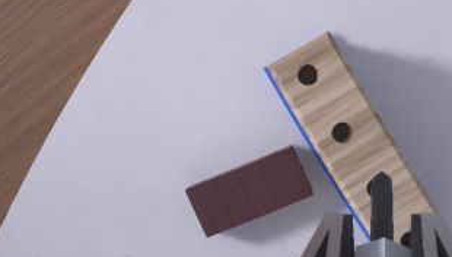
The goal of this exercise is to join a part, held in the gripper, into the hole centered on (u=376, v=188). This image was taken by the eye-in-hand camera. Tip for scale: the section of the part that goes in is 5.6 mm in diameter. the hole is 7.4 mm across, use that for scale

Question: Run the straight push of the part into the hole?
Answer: Not yet. Tilt the part's back end 7 degrees right and 33 degrees up in the image, pivoting on its leading end. Shift the part 4.2 mm right and 10.7 mm down in the image. Then guide it straight in.
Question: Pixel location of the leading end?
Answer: [381, 174]
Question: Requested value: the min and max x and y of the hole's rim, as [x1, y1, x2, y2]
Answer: [366, 178, 387, 198]
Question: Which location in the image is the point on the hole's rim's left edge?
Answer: [366, 188]
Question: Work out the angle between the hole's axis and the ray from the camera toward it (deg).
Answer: 13 degrees
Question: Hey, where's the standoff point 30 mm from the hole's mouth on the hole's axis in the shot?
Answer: [391, 204]
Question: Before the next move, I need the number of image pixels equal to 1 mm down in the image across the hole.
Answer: 2.8
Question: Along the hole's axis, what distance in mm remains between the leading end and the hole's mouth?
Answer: Hard to tell from nearly end-on: probably 30 to 50 mm. A look from the side would settle it.
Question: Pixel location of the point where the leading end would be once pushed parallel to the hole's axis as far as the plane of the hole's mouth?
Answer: [364, 158]
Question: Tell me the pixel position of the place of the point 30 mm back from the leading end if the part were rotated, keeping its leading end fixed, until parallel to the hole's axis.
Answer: [403, 192]
